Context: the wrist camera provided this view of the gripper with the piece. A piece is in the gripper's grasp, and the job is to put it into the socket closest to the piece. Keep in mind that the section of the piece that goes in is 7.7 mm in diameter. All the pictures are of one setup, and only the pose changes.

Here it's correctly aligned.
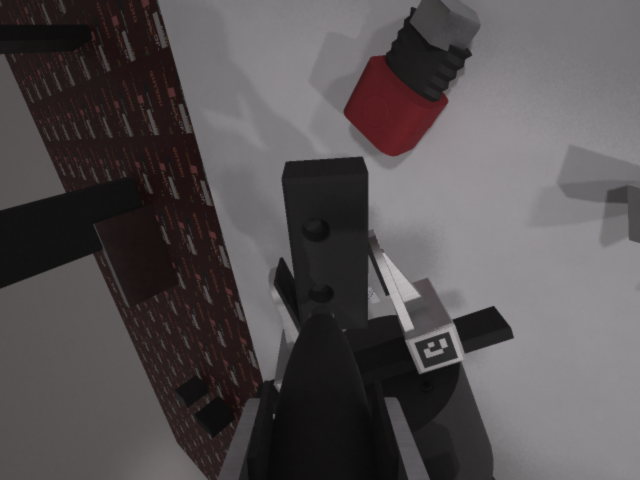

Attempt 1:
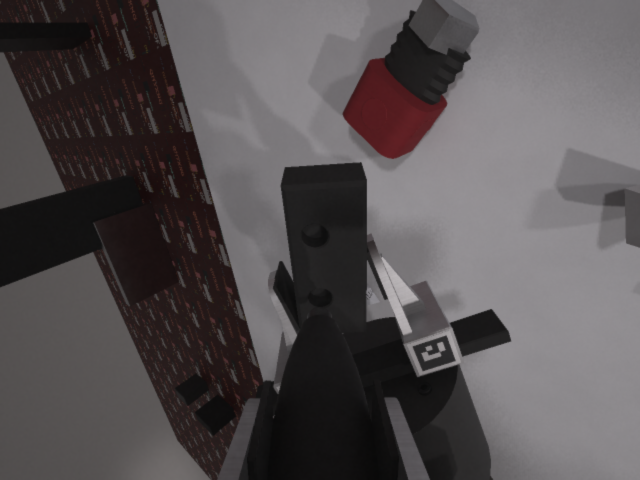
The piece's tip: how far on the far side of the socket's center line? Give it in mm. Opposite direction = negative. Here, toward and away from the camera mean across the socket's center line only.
-1.6

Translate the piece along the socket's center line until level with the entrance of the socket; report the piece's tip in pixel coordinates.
(319, 294)

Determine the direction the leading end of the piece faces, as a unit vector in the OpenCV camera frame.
[-0.02, -0.51, 0.86]

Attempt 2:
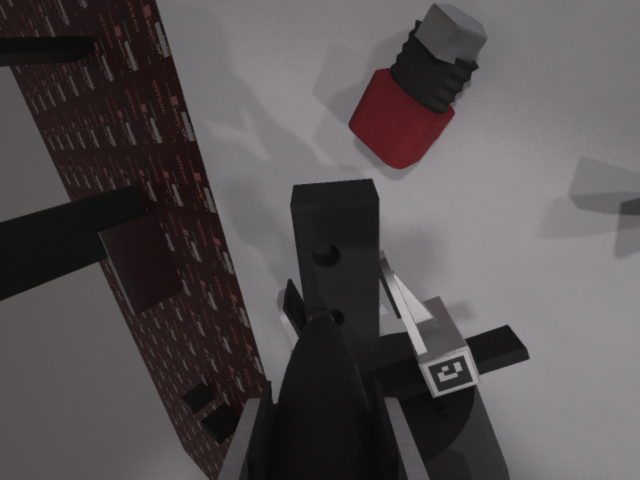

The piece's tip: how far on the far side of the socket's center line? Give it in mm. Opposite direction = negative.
-3.5

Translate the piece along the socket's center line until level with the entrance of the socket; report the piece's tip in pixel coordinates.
(321, 311)

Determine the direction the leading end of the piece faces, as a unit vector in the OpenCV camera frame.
[0.00, -0.48, 0.88]
